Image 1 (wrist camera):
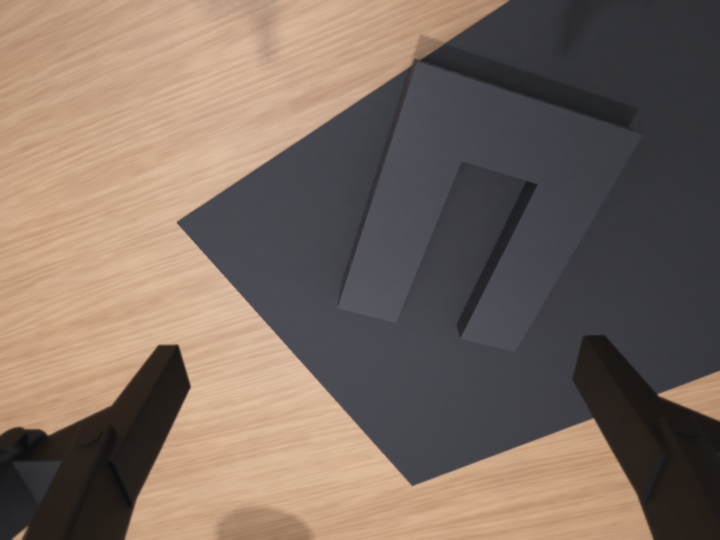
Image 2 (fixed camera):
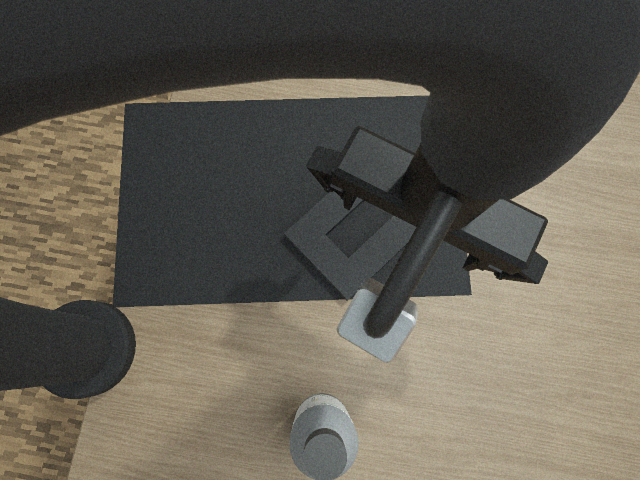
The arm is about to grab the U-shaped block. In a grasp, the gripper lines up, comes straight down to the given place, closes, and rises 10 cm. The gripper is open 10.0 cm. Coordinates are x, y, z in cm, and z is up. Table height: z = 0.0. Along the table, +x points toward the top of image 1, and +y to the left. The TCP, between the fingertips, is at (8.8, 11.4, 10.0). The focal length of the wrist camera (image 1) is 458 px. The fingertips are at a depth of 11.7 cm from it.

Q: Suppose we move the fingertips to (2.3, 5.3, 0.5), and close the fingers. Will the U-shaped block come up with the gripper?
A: Yes

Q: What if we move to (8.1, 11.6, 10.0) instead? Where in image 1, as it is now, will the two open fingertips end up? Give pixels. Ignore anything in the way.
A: (180, 385) and (561, 378)

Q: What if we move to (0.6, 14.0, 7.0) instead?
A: (185, 469) and (433, 466)
